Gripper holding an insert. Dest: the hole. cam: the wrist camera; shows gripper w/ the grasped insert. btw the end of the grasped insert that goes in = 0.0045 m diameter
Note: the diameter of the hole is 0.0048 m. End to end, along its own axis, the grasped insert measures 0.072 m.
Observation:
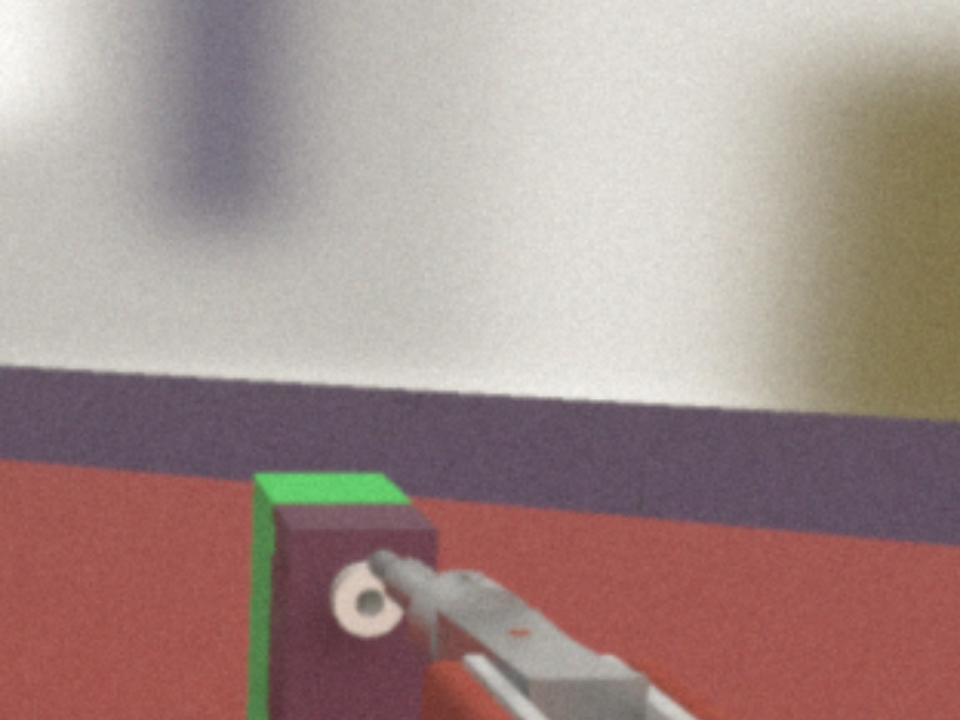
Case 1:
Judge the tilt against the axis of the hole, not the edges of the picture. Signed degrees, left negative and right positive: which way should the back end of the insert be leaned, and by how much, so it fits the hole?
-2°

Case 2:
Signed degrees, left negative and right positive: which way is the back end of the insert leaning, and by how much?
+2°

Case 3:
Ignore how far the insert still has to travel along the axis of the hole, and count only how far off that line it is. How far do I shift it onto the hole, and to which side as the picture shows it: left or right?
1 mm to the right

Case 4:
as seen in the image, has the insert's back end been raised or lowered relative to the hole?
it's been raised.

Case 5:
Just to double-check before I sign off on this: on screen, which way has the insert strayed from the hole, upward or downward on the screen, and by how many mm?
Upward, 10 mm
